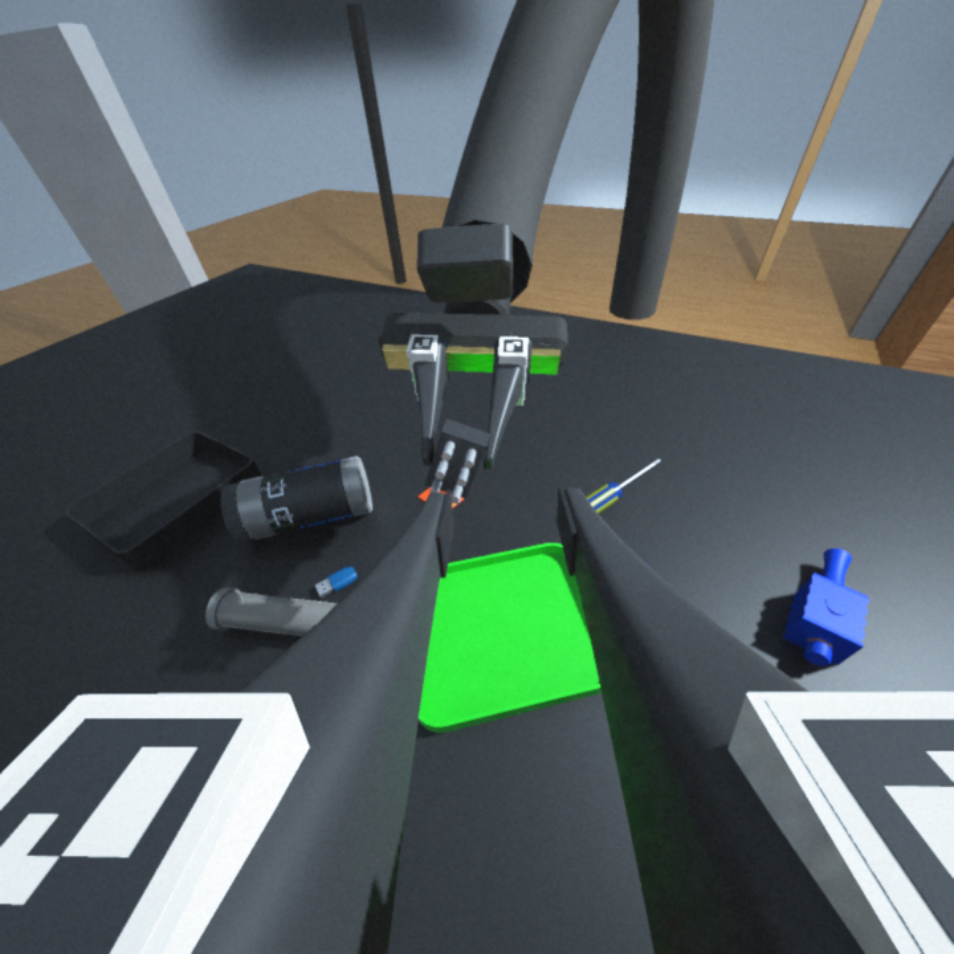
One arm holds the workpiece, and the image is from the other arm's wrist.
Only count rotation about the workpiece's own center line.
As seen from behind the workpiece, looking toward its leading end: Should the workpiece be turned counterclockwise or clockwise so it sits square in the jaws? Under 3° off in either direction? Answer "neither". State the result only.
Clockwise
